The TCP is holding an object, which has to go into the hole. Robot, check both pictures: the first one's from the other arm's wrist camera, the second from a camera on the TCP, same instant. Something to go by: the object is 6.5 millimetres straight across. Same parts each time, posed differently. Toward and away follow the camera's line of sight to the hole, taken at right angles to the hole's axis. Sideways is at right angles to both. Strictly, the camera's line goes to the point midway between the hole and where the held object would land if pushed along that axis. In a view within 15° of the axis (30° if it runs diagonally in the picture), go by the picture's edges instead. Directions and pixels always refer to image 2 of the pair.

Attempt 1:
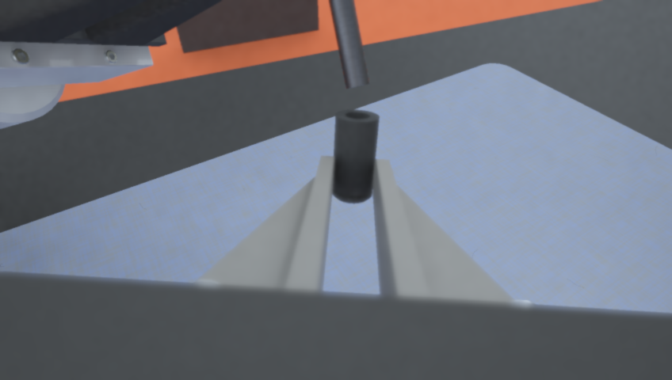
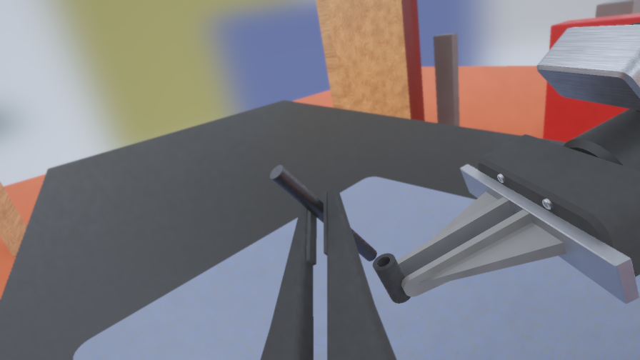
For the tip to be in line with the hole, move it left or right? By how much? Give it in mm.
right, 3.8 mm

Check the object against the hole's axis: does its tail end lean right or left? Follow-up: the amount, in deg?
left, 13 degrees
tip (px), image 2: (371, 255)
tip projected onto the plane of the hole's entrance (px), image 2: (377, 265)
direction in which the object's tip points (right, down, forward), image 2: [0.60, 0.57, 0.56]

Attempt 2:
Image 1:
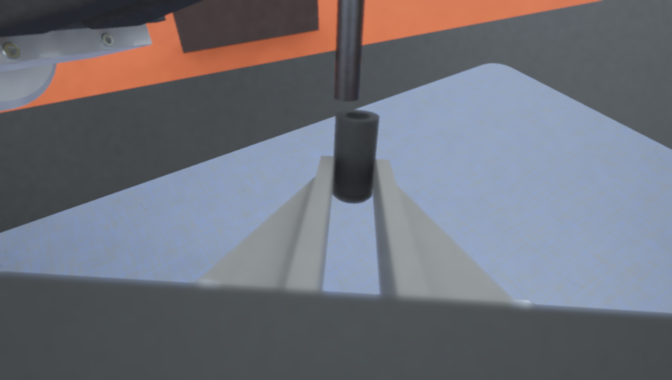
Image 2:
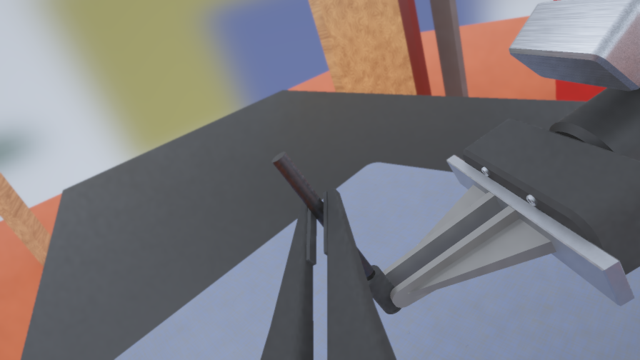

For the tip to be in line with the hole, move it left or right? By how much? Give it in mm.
left, 0.2 mm

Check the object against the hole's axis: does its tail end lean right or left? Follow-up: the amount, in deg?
right, 2 degrees
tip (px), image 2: (367, 271)
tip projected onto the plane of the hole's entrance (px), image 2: (372, 278)
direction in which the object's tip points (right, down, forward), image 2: [0.55, 0.74, 0.38]

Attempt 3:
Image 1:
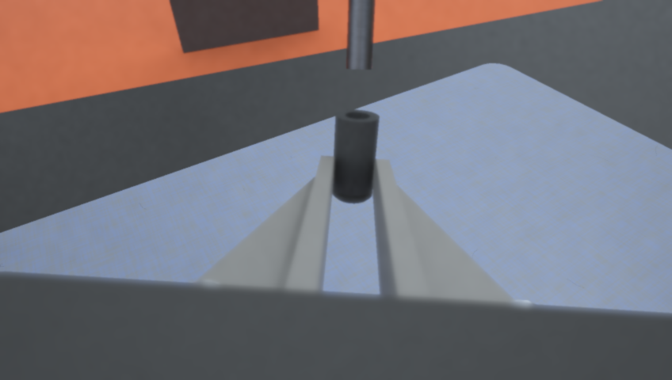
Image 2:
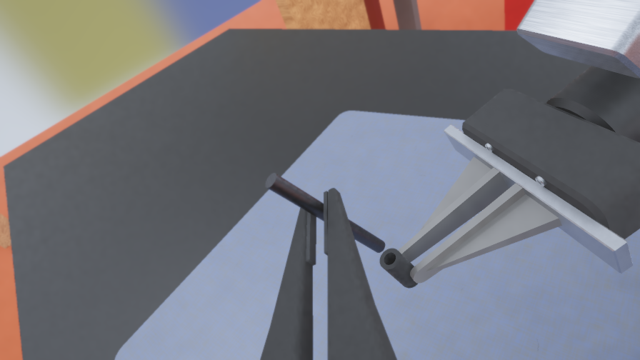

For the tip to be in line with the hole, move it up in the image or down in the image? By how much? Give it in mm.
down, 1.0 mm

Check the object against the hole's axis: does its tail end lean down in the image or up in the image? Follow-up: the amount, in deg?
down, 8 degrees
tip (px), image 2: (379, 246)
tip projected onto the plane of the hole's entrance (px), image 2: (392, 257)
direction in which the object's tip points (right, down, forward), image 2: [0.69, 0.46, 0.56]

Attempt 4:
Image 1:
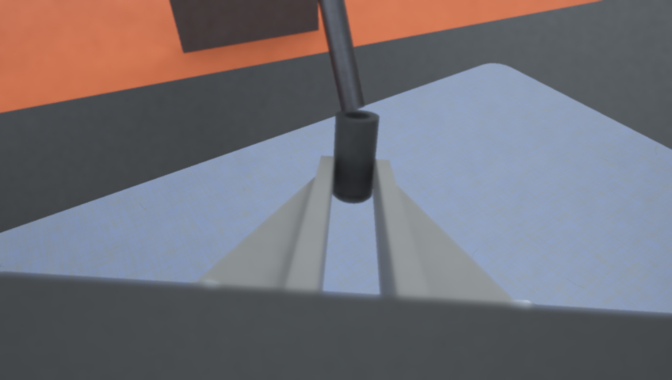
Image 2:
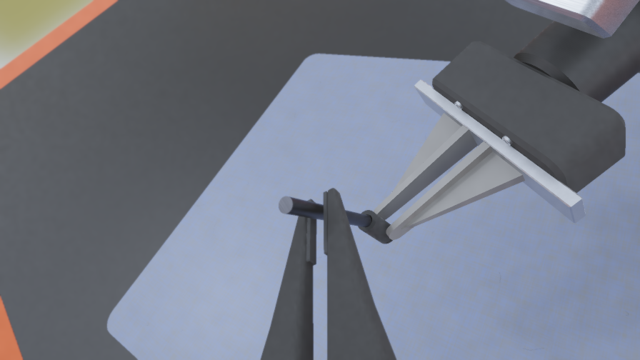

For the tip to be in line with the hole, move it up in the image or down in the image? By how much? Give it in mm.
up, 0.6 mm

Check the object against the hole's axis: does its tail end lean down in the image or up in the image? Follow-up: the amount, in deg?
down, 10 degrees
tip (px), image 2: (365, 221)
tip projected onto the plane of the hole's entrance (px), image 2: (367, 222)
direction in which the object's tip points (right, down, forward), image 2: [0.53, 0.18, 0.83]

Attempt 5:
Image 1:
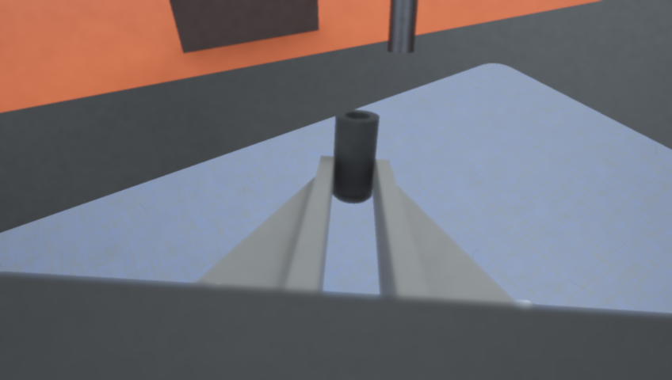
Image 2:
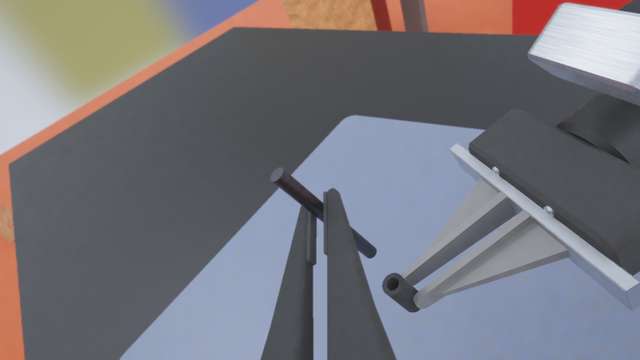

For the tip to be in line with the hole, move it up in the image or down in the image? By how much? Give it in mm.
down, 4.7 mm

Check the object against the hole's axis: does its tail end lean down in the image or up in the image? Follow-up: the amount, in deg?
down, 1 degree
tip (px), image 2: (370, 252)
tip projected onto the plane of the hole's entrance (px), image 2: (388, 267)
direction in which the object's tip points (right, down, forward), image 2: [0.60, 0.54, 0.59]

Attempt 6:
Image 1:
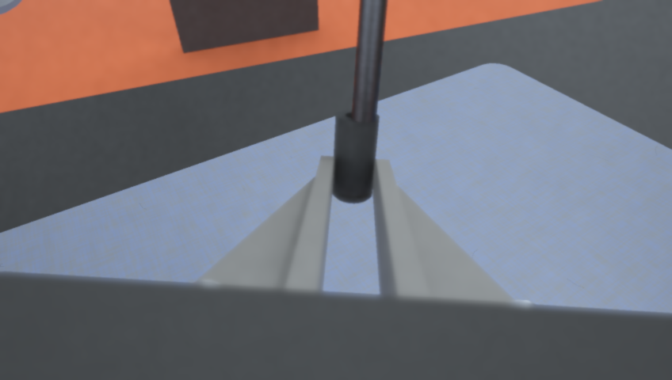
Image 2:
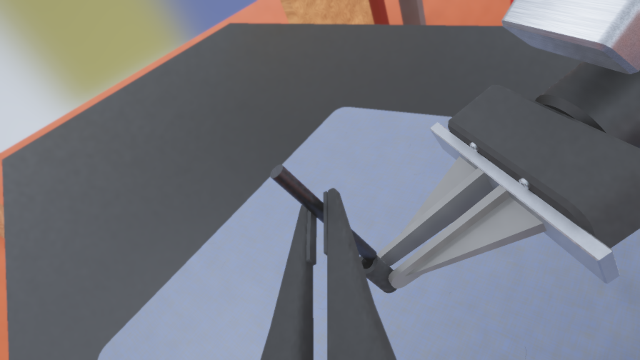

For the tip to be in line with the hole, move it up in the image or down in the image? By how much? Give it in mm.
down, 3.7 mm

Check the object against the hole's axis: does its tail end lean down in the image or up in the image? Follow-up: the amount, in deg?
0 degrees
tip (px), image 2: (371, 255)
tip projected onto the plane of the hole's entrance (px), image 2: (371, 256)
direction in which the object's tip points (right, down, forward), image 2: [0.59, 0.58, 0.56]
